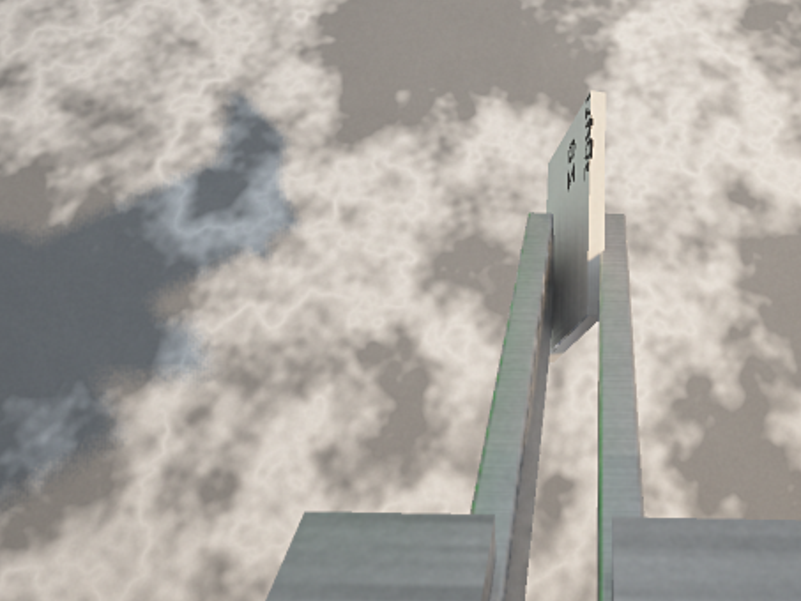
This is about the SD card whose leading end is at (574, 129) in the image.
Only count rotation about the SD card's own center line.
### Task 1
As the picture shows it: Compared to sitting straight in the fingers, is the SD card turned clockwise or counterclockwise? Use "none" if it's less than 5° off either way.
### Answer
Clockwise
